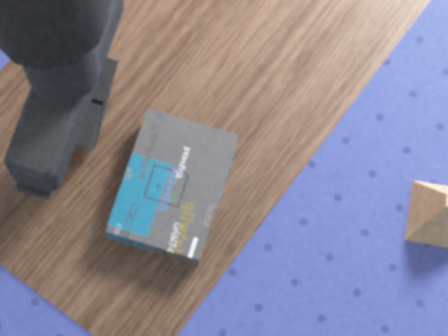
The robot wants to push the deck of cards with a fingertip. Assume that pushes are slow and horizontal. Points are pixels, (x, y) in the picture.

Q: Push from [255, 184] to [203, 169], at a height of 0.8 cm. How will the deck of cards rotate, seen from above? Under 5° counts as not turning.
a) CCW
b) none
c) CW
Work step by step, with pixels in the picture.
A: In the picture, it goes mostly left.
The center of mass is at [172, 186].
The push's line passes above the center of mass.
Pushing left, above the center of mass, turns it counterclockwise.
Answer: a
